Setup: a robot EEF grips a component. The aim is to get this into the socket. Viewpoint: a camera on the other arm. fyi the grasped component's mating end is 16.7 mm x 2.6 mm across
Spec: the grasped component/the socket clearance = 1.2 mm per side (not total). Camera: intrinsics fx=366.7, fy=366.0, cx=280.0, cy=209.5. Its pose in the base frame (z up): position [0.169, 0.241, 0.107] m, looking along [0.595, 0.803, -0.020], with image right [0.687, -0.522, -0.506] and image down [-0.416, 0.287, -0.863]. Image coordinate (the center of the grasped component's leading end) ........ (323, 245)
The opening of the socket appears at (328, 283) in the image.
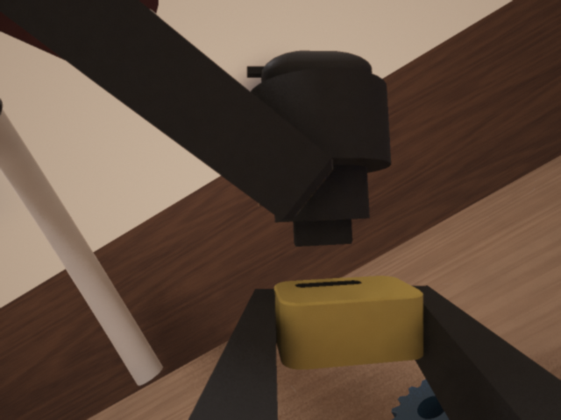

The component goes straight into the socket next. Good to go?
Not yet. Swing the component's back end 5° towards the camera, pivoting on its tip. Move the component 1 mm right. Then guide it straight in.

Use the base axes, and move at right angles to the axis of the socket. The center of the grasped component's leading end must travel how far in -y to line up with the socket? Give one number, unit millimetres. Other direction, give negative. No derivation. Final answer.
1

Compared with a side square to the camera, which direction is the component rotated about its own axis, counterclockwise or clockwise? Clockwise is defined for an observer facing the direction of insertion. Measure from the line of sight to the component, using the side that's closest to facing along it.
Counterclockwise

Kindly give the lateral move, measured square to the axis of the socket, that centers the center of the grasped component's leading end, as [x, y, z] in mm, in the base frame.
[0.8, -0.5, -0.5]

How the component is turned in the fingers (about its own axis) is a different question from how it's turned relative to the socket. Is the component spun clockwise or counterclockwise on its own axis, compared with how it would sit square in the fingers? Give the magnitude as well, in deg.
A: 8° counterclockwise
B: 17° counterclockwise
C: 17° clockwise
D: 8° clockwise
B

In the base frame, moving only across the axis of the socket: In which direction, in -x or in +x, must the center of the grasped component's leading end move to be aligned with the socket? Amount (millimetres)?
1 mm +x

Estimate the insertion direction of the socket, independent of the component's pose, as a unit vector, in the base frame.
[-0.36, 0.31, -0.88]

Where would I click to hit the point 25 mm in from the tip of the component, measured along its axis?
(319, 157)

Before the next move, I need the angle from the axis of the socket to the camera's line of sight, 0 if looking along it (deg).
76

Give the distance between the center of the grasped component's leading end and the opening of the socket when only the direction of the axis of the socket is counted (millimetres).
11

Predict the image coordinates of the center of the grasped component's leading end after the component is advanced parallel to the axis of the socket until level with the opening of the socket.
(324, 284)

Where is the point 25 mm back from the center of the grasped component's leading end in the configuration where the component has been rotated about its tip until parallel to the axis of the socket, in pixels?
(321, 155)
